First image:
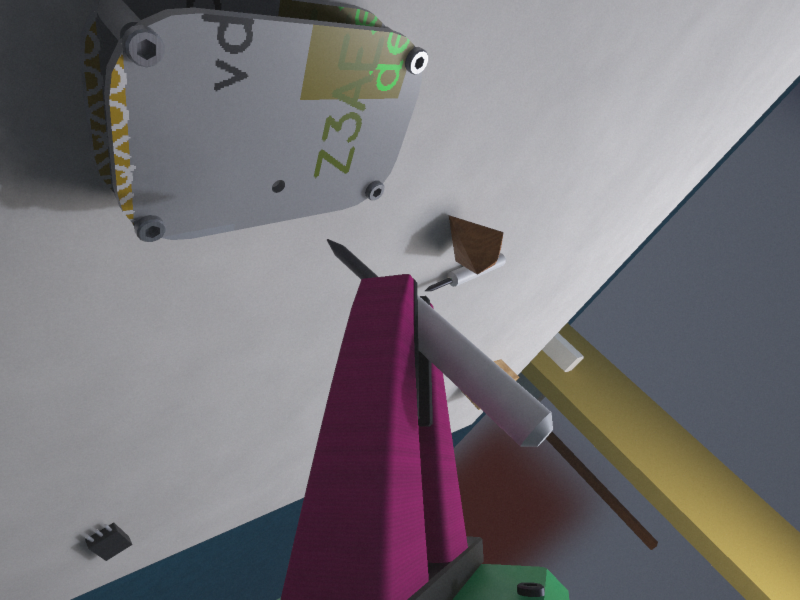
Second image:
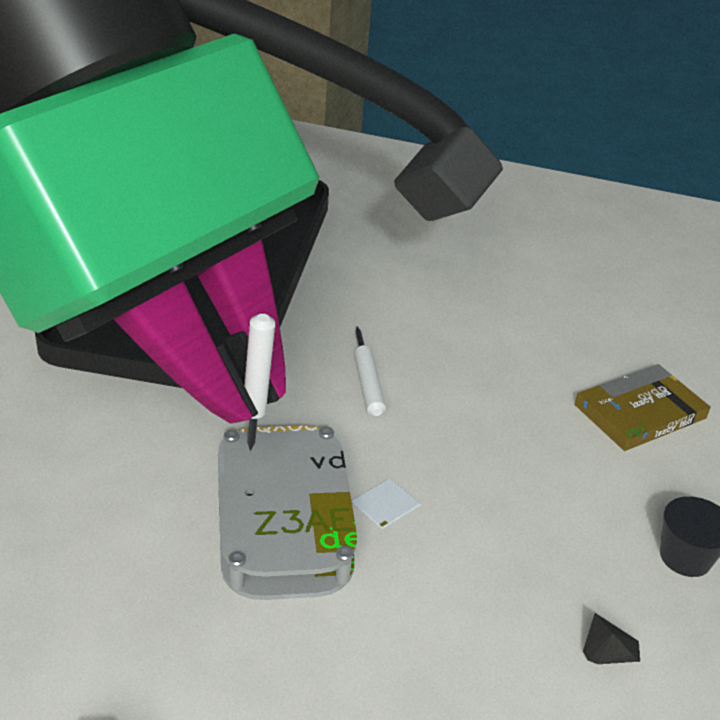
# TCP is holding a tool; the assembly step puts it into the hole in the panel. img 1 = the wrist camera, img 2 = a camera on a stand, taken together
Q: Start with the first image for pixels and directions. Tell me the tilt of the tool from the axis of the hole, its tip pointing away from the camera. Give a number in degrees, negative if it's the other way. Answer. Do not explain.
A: 0

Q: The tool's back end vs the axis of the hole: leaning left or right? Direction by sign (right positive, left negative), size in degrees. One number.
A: +5
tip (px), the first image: (327, 239)
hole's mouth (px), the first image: (278, 186)
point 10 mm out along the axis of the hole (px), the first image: (300, 210)
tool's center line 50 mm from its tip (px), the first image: (497, 394)
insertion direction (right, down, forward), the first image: [-0.61, -0.67, 0.43]
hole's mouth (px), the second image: (249, 492)
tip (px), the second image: (250, 450)
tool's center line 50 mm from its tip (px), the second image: (260, 343)
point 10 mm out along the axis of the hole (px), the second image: (249, 472)
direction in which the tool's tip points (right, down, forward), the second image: [-0.14, 0.74, 0.65]
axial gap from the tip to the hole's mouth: 21.1 mm
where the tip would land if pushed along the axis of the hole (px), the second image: (250, 492)
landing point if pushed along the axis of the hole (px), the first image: (279, 185)

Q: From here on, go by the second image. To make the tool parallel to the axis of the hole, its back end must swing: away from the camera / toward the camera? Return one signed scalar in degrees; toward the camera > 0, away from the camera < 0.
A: -3

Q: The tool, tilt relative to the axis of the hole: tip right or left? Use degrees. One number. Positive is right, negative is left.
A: -3
